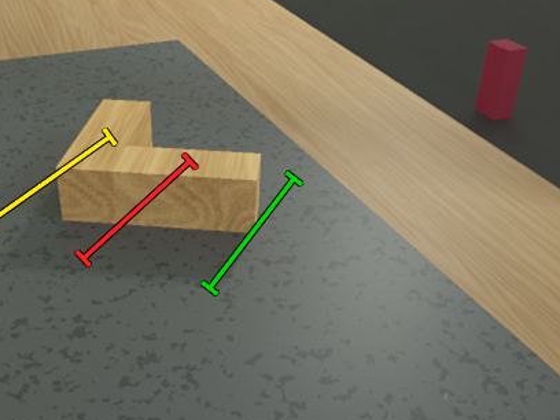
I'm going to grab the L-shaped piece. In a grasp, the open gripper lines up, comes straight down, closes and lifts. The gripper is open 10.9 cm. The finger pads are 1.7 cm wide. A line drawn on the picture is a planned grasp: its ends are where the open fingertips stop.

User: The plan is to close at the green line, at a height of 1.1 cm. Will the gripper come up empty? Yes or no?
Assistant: Yes
